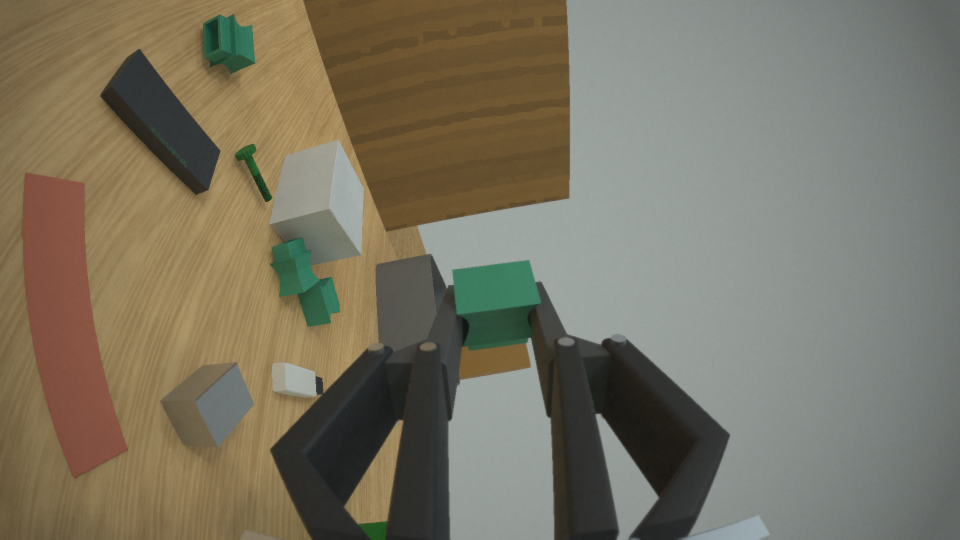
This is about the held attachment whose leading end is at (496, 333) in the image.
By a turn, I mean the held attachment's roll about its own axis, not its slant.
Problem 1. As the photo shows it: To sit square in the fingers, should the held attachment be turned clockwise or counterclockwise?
clockwise
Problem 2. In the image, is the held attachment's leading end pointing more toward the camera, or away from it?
away
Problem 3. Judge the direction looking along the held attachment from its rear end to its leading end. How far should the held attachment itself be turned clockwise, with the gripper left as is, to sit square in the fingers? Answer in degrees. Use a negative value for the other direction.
7
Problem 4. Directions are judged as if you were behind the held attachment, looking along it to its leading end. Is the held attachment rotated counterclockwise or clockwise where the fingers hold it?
counterclockwise
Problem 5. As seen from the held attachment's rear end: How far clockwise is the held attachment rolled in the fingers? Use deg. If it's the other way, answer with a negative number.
-7
